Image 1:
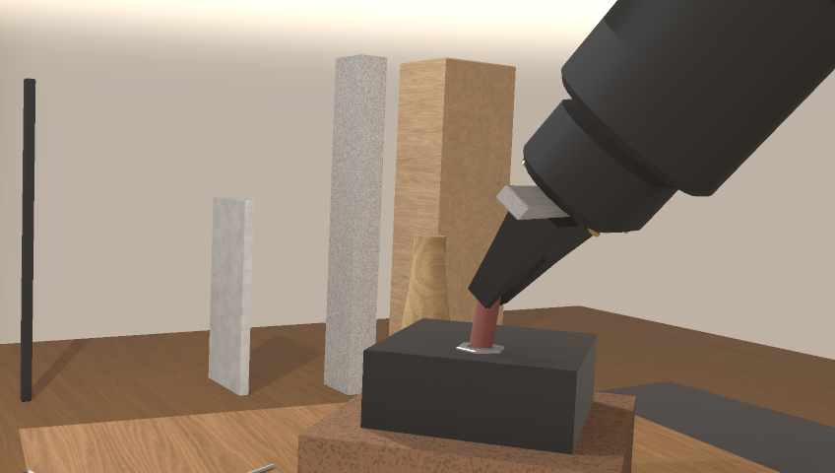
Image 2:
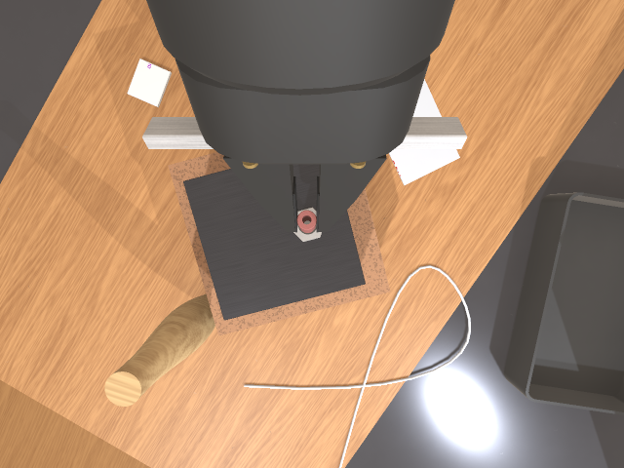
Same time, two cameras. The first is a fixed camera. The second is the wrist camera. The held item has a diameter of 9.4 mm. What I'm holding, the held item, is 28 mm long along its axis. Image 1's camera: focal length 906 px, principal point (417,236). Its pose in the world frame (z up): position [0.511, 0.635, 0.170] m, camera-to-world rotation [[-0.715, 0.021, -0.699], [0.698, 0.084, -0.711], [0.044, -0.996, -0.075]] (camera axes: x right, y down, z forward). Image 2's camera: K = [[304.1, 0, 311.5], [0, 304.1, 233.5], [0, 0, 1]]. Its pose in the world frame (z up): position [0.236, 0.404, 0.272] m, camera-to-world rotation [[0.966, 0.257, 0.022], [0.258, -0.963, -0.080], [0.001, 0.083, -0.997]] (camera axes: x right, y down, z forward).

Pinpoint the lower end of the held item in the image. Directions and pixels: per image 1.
(480,344)
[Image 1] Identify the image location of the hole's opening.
(480,346)
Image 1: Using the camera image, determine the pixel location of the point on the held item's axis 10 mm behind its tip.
(485,321)
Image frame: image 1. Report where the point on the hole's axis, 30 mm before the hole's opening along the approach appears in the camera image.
(484,273)
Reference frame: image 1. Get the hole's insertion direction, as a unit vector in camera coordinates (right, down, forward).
[-0.04, 1.00, 0.07]
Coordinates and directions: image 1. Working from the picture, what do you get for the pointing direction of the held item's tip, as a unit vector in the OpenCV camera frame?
[-0.16, 0.98, 0.14]
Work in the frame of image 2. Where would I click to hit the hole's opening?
(307,224)
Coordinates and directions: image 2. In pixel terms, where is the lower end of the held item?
(307,224)
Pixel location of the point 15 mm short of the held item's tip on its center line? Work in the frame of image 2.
(307,222)
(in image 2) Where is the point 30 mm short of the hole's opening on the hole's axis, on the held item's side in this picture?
(306,228)
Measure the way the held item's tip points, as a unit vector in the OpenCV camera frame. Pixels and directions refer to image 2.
[0.00, 0.05, 1.00]
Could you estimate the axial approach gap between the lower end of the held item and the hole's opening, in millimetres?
1
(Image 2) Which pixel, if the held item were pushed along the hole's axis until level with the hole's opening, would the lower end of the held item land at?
(307,224)
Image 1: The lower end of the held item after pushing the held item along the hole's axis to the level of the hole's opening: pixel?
(480,346)
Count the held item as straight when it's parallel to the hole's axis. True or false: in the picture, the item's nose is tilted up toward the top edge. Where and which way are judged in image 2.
False
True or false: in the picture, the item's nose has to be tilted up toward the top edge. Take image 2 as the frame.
True
